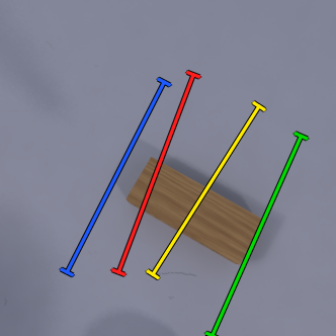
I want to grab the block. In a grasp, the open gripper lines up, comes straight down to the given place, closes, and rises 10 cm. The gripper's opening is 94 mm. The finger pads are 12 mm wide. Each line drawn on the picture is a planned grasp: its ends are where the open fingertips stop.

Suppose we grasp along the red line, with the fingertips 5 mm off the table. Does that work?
Yes
